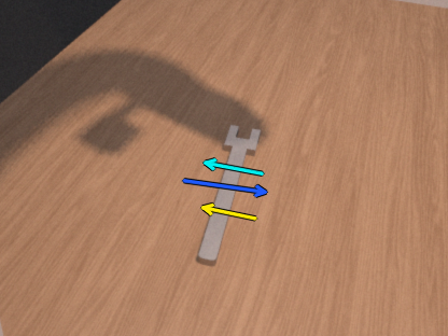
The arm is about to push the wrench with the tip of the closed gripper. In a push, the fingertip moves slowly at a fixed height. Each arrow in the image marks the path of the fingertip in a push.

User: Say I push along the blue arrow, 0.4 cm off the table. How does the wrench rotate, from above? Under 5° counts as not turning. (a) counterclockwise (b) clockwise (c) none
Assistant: a
